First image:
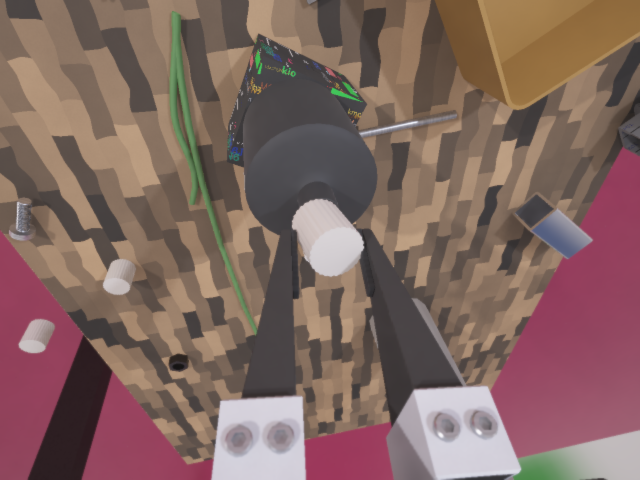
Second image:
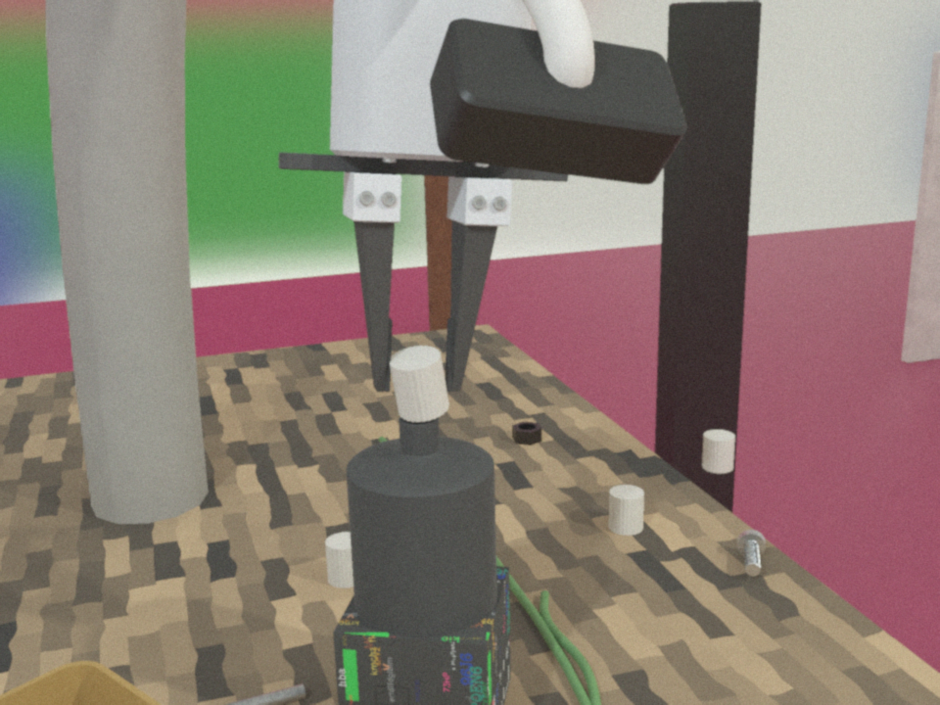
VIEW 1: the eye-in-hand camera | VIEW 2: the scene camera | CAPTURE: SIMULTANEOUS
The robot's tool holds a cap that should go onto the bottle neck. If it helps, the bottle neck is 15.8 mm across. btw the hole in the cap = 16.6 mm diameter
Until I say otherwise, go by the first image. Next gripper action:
Swing the cap's back end 10.2° left and 5.7° to the far side, pivoting on its leading end. Shift the cap 3 mm right. Then slide it straight on.
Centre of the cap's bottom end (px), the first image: [316, 222]
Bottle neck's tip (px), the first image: [321, 215]
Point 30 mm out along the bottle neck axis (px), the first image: [336, 266]
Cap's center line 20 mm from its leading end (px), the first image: [334, 248]
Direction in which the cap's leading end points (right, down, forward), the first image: [-0.32, -0.50, 0.80]
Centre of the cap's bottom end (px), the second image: [423, 408]
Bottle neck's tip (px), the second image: [418, 417]
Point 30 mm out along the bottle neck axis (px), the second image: [415, 345]
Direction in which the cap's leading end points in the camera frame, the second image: [0.13, 0.88, 0.45]
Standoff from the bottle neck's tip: 3 mm
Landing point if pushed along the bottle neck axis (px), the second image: [424, 416]
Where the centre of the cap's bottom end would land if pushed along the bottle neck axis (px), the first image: [314, 217]
